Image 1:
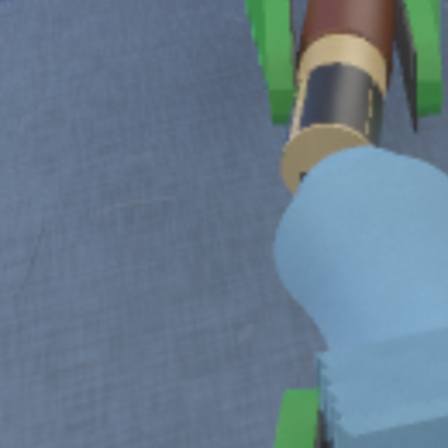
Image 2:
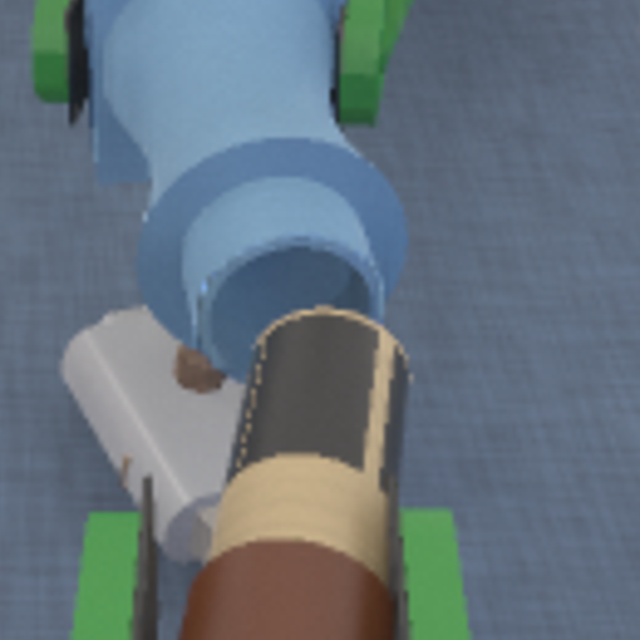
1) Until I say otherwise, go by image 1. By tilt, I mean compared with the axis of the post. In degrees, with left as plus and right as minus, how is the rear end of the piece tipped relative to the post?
-16°

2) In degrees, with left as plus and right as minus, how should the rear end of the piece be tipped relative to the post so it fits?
+16°

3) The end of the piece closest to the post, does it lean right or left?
It leans left.

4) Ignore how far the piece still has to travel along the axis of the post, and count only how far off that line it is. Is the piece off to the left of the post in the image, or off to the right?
It's off to the right.

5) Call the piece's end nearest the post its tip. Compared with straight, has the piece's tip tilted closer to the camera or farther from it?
Farther from the camera.

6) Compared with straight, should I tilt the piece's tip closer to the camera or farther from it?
Closer to the camera.
